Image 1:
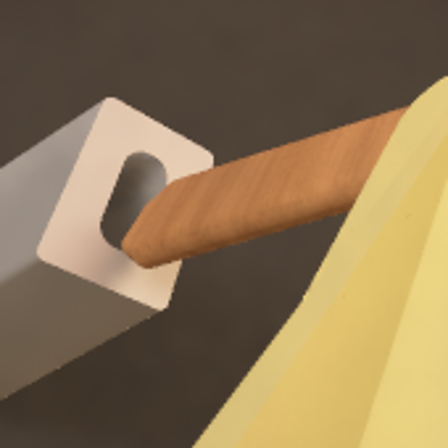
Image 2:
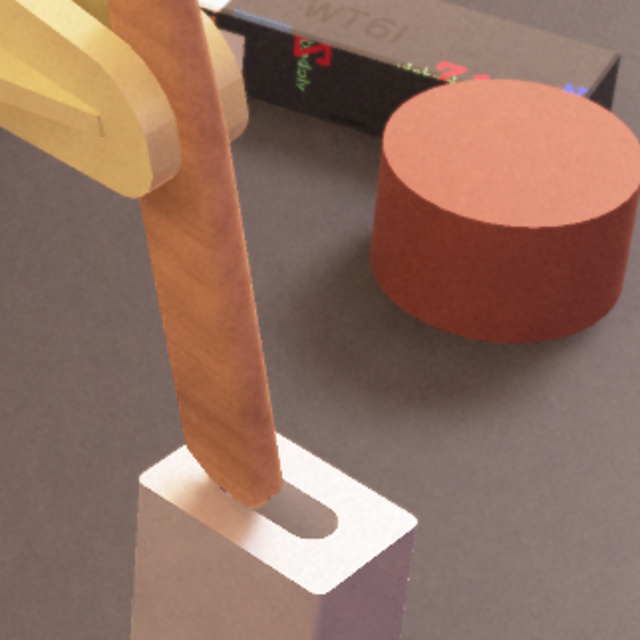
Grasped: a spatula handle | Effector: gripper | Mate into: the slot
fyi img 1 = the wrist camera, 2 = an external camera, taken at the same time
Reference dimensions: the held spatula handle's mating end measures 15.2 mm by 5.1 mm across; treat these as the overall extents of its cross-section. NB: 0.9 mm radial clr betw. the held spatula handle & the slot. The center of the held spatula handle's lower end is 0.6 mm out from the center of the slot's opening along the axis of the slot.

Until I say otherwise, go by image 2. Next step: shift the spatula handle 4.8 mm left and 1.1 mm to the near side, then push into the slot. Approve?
No. That move goes the wrong way. Swing the spatula handle's rear end 10 degrees right and 5 degrees to the far side, pivoting on its leading end. Turn it 9 degrees counterclockwise, as seen from its rear end. Shift the spatula handle 4.8 mm right and 1.1 mm to the near side. Then guide it straight in.
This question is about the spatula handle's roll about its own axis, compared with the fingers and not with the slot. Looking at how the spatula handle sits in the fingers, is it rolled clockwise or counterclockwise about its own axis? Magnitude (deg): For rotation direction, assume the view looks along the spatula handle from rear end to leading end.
0 degrees
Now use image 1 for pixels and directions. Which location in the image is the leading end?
(141, 229)
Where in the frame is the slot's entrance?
(135, 199)
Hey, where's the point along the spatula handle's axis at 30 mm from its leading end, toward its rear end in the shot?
(317, 175)
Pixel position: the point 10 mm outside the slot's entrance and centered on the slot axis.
(182, 171)
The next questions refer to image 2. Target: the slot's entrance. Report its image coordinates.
(277, 499)
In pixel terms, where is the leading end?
(238, 486)
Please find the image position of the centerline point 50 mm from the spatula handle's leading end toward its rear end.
(181, 163)
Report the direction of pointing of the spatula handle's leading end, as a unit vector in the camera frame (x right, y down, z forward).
[0.17, 0.73, 0.67]
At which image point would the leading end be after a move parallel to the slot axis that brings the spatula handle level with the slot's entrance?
(237, 490)
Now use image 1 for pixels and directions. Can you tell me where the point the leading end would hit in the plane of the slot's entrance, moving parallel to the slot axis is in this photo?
(138, 231)
